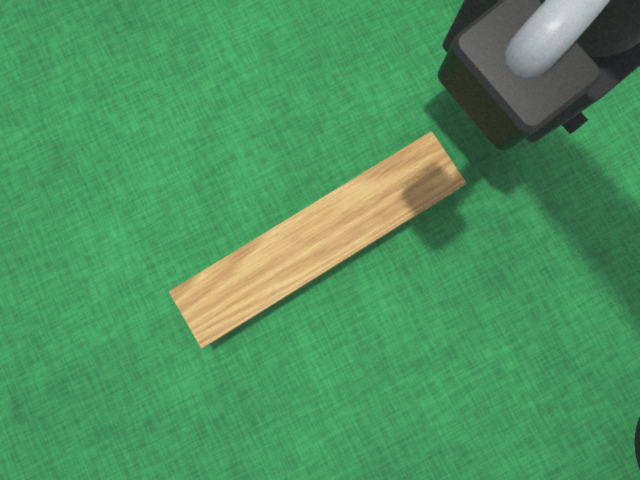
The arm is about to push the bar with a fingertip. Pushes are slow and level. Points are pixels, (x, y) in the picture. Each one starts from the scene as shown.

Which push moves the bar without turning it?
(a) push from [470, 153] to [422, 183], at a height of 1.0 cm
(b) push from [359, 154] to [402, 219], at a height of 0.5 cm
(a)
